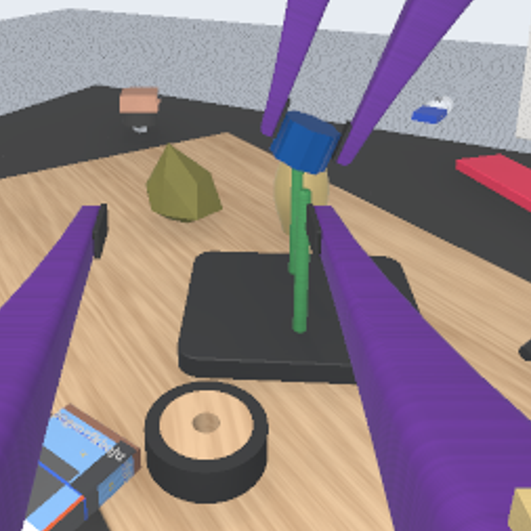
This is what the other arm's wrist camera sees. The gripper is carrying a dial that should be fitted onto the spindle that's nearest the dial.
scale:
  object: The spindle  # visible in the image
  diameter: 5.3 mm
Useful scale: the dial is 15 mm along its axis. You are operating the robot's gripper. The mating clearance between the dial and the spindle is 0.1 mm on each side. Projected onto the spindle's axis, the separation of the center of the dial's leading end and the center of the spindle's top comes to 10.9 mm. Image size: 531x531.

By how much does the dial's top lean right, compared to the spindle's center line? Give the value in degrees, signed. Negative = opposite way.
21
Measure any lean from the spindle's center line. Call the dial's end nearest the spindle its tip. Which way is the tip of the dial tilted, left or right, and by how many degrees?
Left, 21 degrees
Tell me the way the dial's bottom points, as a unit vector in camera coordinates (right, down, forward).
[-0.34, 0.89, 0.31]
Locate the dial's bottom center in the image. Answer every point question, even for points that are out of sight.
(296, 160)
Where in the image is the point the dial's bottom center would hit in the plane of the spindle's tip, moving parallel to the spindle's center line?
(295, 187)
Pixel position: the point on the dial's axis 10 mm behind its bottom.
(307, 136)
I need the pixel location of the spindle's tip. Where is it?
(304, 189)
